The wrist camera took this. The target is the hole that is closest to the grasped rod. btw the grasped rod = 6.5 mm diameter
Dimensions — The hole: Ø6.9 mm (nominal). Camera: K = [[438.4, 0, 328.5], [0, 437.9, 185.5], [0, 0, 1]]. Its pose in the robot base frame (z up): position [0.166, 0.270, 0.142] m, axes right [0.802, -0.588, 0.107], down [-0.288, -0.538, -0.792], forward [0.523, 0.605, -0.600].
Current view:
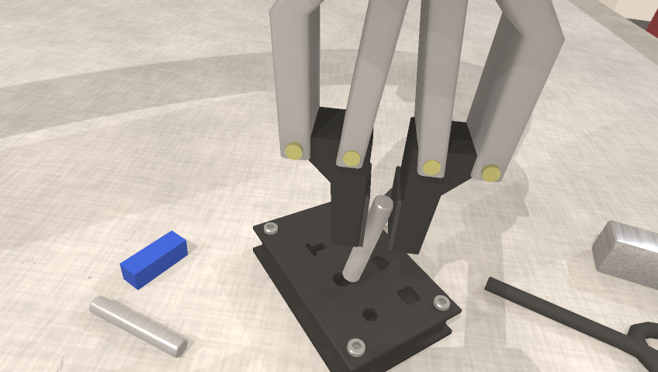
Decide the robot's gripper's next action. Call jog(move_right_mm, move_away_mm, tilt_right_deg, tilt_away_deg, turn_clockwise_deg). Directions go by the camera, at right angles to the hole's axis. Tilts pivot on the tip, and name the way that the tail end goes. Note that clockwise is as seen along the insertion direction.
jog(-3.0, 2.8, -8, 3, 0)
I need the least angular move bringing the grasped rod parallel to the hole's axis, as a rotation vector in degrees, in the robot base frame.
[-8, -3, 0]
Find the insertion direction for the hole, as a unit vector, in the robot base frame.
[0.00, 0.00, -1.00]
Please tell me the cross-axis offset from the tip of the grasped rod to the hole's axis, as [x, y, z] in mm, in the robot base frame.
[0.0, 4.1, 0.0]
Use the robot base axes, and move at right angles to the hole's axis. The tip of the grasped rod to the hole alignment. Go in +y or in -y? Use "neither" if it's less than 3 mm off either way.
+y
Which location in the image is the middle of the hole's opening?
(341, 278)
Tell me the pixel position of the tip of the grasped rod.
(351, 275)
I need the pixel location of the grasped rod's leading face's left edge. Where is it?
(342, 272)
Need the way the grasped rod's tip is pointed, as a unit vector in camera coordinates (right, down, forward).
[-0.24, 0.72, 0.65]
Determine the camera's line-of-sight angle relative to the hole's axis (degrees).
42°
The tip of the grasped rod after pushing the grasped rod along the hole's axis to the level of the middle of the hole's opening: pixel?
(348, 286)
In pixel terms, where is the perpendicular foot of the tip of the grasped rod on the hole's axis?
(344, 267)
